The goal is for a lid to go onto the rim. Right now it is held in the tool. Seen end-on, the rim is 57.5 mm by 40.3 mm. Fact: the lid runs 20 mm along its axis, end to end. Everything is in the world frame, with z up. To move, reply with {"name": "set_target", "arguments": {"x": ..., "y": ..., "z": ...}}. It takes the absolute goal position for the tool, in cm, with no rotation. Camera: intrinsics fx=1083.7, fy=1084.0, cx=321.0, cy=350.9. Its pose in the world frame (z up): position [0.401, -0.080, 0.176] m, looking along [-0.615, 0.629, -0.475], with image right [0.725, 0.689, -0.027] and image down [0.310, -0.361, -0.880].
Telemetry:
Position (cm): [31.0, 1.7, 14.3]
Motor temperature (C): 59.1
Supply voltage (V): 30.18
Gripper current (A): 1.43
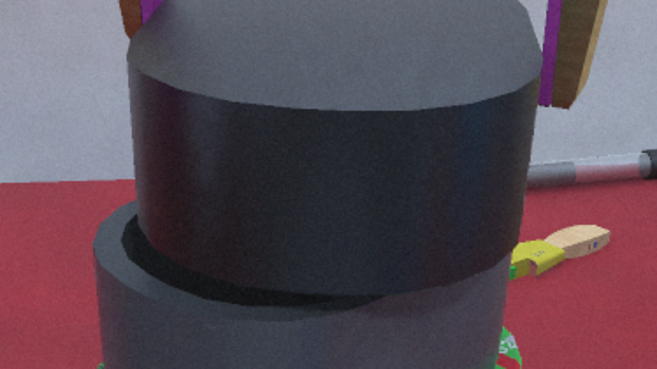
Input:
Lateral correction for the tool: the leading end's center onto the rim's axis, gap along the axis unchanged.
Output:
{"name": "set_target", "arguments": {"x": 31.0, "y": 1.3, "z": 14.3}}

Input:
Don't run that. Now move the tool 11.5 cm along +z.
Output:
{"name": "set_target", "arguments": {"x": 31.0, "y": 1.7, "z": 25.8}}

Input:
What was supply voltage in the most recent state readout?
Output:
30.18 V
